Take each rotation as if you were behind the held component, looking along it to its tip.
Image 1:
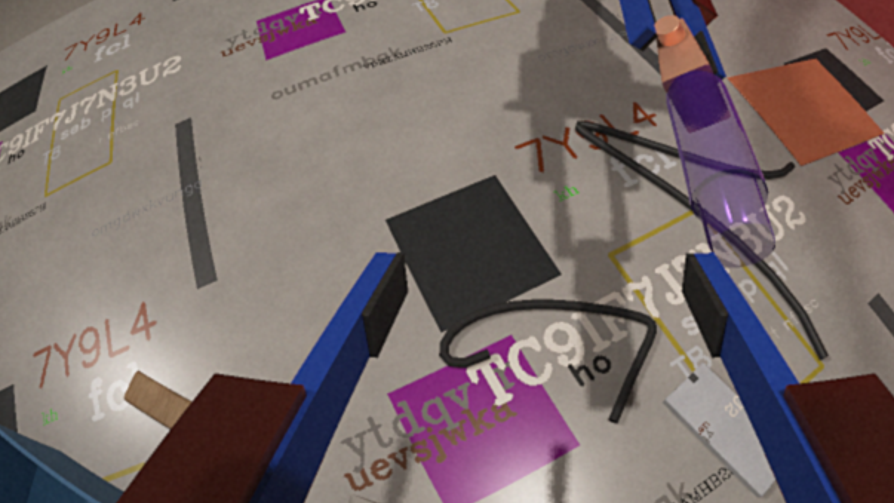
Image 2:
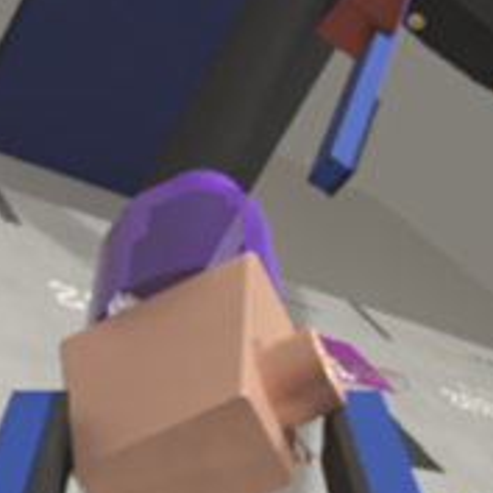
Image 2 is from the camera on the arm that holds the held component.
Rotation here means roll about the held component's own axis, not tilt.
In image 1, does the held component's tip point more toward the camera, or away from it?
Toward

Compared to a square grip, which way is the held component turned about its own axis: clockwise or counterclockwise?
Counterclockwise
